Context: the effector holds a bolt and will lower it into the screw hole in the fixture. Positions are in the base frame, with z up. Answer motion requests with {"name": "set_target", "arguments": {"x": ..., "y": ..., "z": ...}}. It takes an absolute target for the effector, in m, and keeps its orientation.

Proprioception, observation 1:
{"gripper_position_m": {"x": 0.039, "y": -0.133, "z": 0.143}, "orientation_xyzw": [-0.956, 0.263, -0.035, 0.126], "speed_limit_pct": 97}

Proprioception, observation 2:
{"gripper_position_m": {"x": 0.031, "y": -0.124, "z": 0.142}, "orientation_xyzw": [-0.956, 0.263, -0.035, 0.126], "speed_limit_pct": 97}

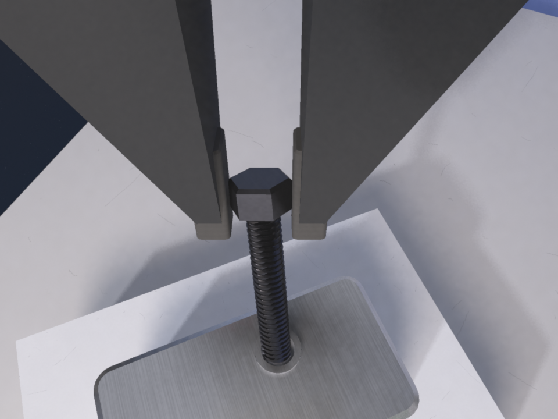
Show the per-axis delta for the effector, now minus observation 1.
{"x": -0.008, "y": 0.009, "z": -0.001}

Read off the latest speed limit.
97%
